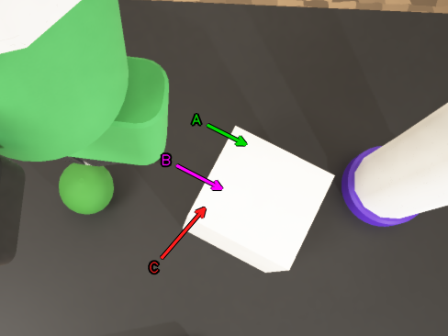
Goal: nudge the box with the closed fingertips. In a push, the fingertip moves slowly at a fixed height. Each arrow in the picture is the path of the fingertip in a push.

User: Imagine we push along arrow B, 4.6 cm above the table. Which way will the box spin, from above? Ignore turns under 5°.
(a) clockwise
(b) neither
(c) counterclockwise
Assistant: b
